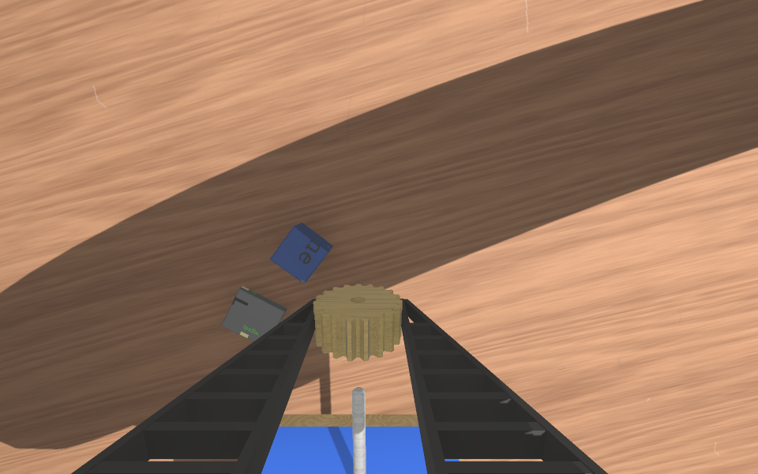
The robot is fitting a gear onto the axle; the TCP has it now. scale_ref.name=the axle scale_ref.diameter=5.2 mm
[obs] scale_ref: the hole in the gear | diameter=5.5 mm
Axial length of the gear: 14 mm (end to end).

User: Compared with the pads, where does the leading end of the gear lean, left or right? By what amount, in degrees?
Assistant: 0°
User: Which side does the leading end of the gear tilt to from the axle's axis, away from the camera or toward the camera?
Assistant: Away
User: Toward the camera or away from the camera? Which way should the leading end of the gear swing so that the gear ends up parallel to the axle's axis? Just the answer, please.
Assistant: Toward
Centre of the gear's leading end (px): (358, 334)
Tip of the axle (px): (358, 389)
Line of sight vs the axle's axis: 52°
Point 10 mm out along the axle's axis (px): (358, 366)
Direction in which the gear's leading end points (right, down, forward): [0.00, 0.97, 0.24]
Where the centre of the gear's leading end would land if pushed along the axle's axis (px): (359, 386)
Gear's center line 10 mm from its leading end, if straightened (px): (358, 309)
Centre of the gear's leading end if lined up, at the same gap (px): (358, 337)
